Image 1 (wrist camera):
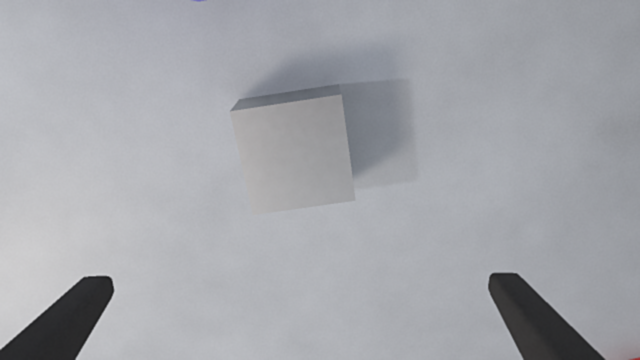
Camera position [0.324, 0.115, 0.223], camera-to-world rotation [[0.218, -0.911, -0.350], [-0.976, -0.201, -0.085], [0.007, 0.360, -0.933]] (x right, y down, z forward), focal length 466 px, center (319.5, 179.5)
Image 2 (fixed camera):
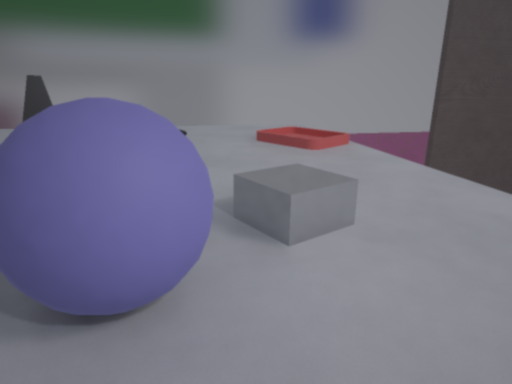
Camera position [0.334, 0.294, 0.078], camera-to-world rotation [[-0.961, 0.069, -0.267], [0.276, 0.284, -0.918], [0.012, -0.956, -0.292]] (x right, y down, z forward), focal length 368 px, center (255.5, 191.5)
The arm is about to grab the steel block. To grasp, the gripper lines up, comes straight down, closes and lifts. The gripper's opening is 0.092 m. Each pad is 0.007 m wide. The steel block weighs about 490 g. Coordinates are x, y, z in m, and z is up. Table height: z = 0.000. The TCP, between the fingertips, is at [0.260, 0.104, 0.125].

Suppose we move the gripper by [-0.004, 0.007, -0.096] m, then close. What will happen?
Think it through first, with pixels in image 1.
Open fingertips: [184, 165] and [394, 163]
Their height above the table: 0.029 m
Way in: clear.
Between the pads: nothing. They close 0.003 m short of it.
Answer: The fingers miss it, and close on air.

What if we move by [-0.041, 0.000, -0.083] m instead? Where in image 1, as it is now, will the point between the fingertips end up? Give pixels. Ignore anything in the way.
[288, 254]

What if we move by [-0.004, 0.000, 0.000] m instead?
[297, 298]

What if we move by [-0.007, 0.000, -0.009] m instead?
[297, 284]

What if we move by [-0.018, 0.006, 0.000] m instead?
[263, 336]
